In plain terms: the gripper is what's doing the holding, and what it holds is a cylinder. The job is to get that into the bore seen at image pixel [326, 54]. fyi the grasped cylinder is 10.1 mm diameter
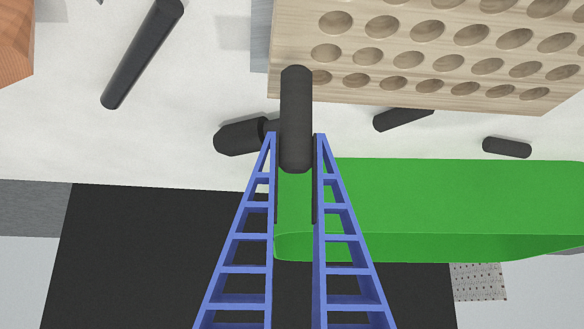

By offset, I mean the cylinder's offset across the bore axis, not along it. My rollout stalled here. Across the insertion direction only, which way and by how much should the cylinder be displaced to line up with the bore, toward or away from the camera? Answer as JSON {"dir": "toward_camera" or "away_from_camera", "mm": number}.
{"dir": "away_from_camera", "mm": 4.9}

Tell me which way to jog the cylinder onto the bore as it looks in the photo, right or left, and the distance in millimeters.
Right, 9.6 millimeters

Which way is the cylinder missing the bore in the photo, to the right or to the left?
It's missing it to the left.

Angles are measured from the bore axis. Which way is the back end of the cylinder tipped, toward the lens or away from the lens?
Away from the lens

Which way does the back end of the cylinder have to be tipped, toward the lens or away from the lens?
Toward the lens

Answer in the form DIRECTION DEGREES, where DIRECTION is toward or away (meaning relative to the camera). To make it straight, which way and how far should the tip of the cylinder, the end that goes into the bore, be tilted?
away 8
